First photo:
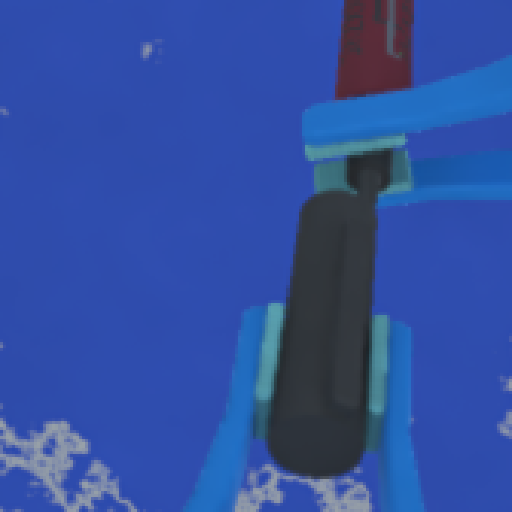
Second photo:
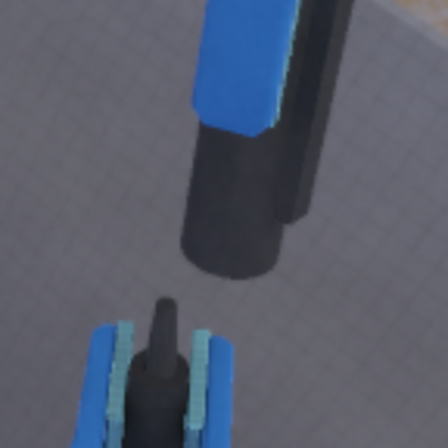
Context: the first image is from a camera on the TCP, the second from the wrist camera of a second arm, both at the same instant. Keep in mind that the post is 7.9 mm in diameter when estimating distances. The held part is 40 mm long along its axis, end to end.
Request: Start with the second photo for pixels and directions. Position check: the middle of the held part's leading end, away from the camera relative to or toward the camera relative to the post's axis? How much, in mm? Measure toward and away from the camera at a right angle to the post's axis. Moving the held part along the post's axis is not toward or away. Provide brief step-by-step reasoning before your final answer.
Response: The second photo: leading end at [228, 250], post at [166, 303]
The first photo: leading end at [338, 218], post at [366, 219]
Let g be the gap along the axis, d the offset away from the second photo's camera, and s the offset to the right in the second photo
s ≈ 6.4 mm
In the second photo it looks 6.6 mm out along the axis: 0.79 g + 0.61 d - 0.02 s = 6.6
In the first photo it looks -4.0 mm across the axis (right is positive): -0.99 d - 0.16 s = -4.0
Solving: g = 6.2 mm, d = 3.0 mm
Final answer: 3.0 mm away
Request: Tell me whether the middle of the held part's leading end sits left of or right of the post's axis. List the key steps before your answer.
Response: Leading end at [228, 250], post at [166, 303]
Gap along the axis ≈ 6.2 mm
Pushed straight on, it lands at [223, 294]
Its miss has a component of 55.6 px right
Scale that way ≈ 8.67 px/mm
Offset = 55.6 / 8.67 = 6.4 mm
Final answer: right
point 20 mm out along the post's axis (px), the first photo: [360, 320]
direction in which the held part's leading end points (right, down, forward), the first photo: [0.10, -0.56, 0.82]
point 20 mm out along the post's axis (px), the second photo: [181, 154]
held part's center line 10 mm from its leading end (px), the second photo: [242, 177]
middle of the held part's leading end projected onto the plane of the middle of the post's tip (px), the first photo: [340, 189]
